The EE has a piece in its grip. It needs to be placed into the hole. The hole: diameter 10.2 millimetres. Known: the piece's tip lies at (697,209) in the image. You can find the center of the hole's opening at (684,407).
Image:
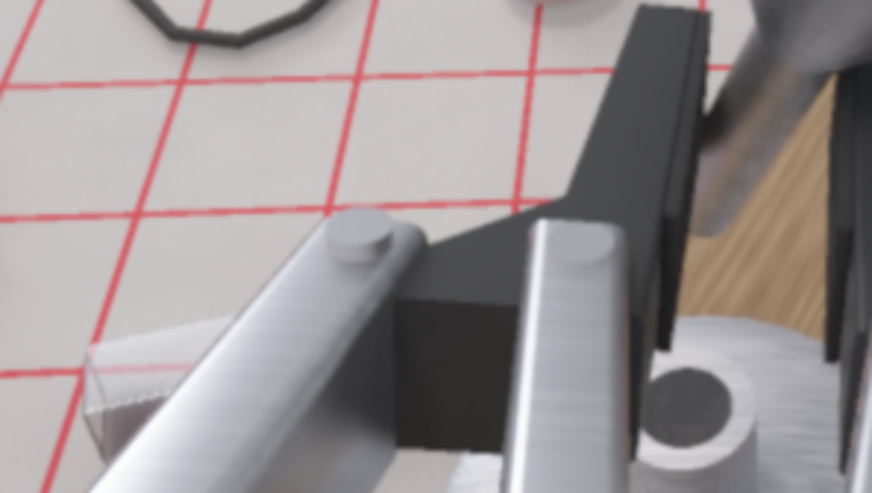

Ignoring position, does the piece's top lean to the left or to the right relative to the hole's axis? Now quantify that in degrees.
right, 24°

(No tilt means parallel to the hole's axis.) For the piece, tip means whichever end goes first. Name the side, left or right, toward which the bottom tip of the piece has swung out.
left

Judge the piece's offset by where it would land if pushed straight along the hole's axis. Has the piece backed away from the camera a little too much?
Yes

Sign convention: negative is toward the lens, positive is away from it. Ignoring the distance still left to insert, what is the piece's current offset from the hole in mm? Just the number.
3
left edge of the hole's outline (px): (636,411)
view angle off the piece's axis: 46°
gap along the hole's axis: 28 mm
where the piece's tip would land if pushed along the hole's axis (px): (706,382)
